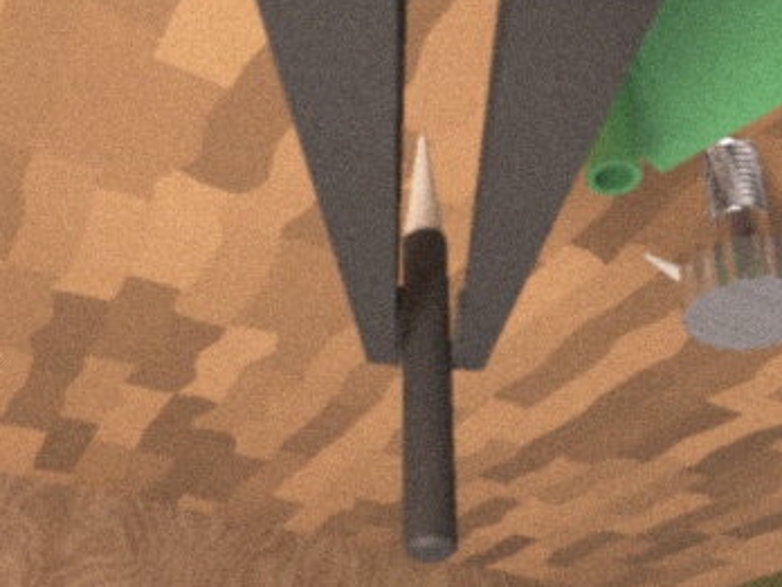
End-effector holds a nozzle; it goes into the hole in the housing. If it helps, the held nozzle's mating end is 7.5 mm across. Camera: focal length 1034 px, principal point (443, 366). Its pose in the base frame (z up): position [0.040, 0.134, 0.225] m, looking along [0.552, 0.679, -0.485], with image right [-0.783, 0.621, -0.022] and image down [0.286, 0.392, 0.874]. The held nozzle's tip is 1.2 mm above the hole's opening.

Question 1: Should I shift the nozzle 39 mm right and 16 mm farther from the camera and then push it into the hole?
No. Tilt the nozzle's tail end 3 deg left and 4 deg farther from the camera, pivoting on its tip. Then make that move, and push it straight in.

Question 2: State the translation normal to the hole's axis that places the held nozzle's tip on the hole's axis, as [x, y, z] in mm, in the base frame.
[-23.5, 35.0, 0.0]

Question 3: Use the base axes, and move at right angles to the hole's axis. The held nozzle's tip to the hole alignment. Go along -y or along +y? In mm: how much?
+y, 35 mm

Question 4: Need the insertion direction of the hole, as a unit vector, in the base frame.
[0.00, 0.00, -1.00]

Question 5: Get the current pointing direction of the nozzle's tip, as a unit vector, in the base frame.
[0.08, 0.02, -1.00]
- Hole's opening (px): (613, 178)
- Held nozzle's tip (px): (422, 138)
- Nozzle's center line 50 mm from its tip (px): (426, 345)
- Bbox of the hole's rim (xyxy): [594, 165, 633, 190]
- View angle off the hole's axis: 51 deg
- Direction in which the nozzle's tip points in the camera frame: [-0.02, -0.84, 0.54]
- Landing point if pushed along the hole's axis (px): (422, 133)
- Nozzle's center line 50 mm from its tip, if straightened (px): (413, 355)
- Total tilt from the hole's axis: 5 deg
